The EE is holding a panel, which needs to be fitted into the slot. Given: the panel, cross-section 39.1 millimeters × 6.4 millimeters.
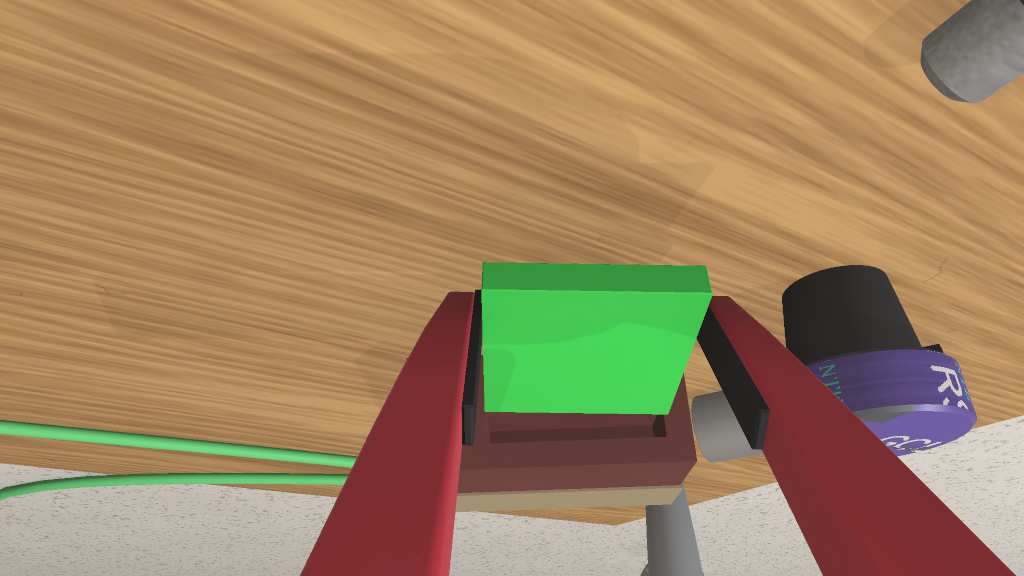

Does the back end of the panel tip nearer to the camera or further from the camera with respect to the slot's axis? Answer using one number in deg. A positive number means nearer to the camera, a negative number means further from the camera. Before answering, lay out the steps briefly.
If it were straight, the panel would be seen about 20° from end-on
It's seen about 31° from end-on
Its back end leans 31 - 20 = 11° further from the camera, so its leading end points nearer to the camera
Answer: -11
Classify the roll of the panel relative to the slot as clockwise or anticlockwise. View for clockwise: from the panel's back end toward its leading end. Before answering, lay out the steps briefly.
Across its leading end, its midline runs from (485, 399) to (666, 401)
Matched to the slot, that would run from (485, 401) to (665, 399)
So it's rolled about 2° clockwise
Answer: Clockwise
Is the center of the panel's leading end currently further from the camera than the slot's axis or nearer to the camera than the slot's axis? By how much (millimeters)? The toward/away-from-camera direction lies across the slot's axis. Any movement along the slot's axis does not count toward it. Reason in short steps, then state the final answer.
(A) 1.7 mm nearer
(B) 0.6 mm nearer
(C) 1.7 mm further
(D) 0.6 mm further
Leading end at (575, 400), slot at (574, 423)
Gap along the axis ≈ 10.4 mm
Pushed straight in, it lands at (573, 415)
Its miss has a component of 7.0 px further from the camera
Scale that way ≈ 4.22 px/mm
Offset = 7.0 / 4.22 = 1.7 mm
Answer: C
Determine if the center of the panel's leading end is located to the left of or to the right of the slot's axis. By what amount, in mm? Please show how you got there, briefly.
Leading end at (575, 400), slot at (574, 423)
Gap along the axis ≈ 10.4 mm
Pushed straight in, it lands at (573, 415)
Its miss has a component of 1.8 px to the left
Scale that way ≈ 4.41 px/mm
Offset = 1.8 / 4.41 = 0.4 mm
Answer: Left, 0.4 mm
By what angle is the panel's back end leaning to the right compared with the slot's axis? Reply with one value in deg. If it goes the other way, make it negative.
1
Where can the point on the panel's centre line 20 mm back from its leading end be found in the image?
(584, 348)
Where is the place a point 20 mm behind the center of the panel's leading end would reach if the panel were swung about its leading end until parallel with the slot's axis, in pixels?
(579, 364)
